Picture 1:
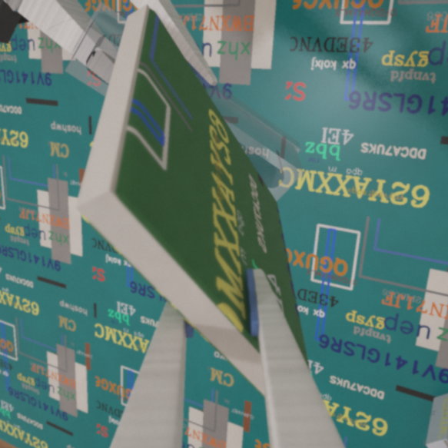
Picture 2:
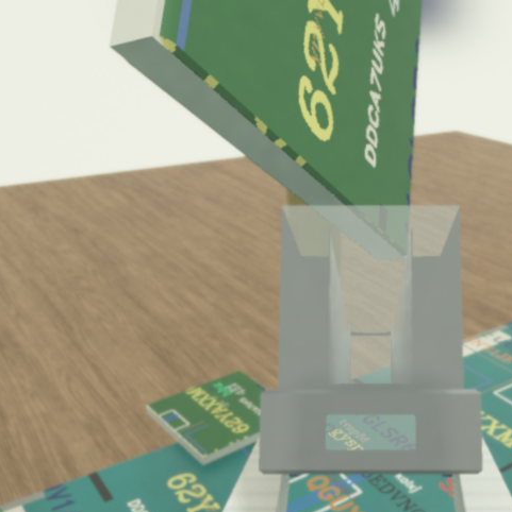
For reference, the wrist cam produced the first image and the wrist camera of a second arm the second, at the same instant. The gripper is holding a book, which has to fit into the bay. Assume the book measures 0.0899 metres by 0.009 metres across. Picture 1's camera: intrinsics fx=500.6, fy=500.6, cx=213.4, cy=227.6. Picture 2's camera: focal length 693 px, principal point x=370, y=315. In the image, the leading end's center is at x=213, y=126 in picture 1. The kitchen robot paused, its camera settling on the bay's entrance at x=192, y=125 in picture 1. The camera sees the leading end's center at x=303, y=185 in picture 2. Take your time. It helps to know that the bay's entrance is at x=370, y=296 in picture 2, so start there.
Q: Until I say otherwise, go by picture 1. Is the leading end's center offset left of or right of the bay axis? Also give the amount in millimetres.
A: right, 7.8 mm
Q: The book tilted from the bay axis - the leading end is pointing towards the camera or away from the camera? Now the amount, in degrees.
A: towards, 5.4°
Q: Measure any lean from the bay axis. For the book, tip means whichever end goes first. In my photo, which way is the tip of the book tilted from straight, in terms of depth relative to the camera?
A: Toward the camera
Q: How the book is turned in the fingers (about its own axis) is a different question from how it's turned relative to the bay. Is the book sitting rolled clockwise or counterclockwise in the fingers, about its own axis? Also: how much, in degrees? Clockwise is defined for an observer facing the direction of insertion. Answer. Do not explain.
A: counterclockwise, 28.1°
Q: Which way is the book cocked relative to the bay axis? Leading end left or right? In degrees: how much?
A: left, 0.8°
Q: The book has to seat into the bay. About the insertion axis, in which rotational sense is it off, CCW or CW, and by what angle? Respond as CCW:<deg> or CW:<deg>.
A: CW:23.8
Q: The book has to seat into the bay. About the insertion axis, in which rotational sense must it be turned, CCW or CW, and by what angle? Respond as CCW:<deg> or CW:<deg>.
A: CCW:23.8
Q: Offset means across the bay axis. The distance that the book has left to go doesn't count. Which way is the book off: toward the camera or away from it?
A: Toward the camera, 9.7 mm.
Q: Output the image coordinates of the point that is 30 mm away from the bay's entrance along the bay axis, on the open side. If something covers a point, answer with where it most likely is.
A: x=191, y=163
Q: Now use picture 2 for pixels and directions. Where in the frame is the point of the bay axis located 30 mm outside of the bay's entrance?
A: x=370, y=137
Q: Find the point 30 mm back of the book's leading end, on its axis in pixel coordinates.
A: x=317, y=42
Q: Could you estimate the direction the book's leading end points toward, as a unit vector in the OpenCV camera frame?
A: [-0.07, 0.97, -0.23]
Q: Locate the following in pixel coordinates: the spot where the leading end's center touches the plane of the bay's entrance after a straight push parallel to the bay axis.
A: x=301, y=297
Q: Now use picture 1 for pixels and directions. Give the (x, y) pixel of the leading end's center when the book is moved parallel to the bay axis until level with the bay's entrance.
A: x=212, y=102
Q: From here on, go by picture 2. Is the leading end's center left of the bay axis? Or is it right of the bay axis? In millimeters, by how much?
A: left, 12.4 mm
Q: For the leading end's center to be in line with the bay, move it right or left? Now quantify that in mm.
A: right, 12.4 mm
